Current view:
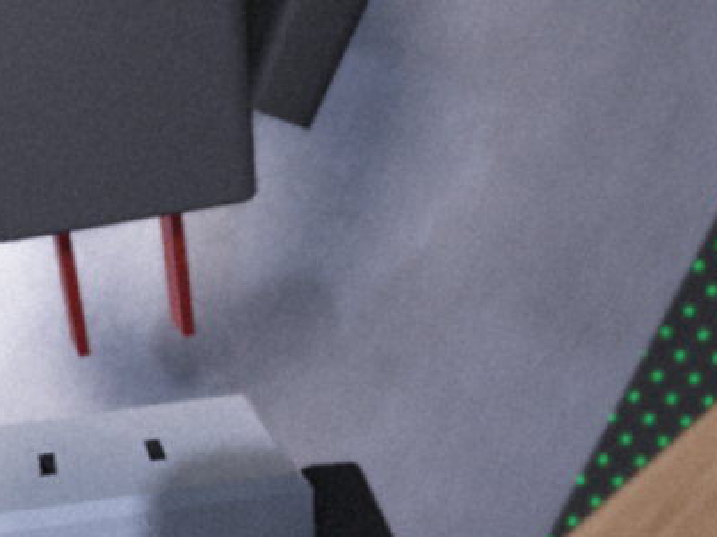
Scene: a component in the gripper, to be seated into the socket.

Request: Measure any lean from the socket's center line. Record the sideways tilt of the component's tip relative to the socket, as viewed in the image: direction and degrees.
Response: Right, 2°
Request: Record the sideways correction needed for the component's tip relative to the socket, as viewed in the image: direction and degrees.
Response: Left, 2°
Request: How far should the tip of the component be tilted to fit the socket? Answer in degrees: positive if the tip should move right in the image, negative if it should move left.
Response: -2°
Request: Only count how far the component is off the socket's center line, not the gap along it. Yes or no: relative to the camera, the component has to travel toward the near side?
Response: Yes
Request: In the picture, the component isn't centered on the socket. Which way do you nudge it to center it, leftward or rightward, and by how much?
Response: Leftward, 5.2 mm
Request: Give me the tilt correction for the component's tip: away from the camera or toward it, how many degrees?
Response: Toward the camera, 3°
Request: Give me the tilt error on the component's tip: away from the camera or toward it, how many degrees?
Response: Away from the camera, 3°
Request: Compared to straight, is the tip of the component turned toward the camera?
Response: No
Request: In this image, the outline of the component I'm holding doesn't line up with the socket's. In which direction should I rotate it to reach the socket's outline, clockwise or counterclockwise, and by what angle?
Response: Clockwise, 4°.
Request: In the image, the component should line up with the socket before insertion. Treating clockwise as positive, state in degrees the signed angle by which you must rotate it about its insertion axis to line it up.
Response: +4°
